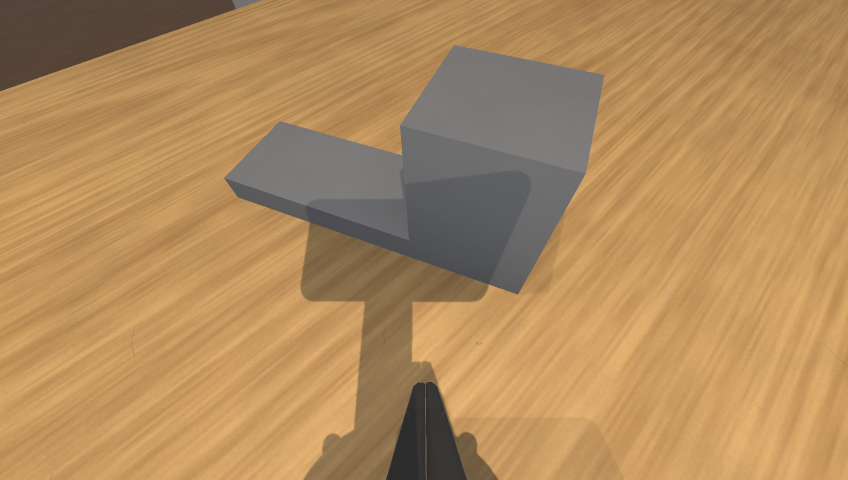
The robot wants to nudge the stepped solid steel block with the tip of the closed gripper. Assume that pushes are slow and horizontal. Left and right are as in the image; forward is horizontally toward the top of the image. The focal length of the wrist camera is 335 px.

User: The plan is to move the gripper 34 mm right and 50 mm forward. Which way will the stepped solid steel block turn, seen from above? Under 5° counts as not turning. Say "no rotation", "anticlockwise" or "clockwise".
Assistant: anticlockwise

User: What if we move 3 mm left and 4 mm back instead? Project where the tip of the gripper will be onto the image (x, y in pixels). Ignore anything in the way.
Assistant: (414, 402)
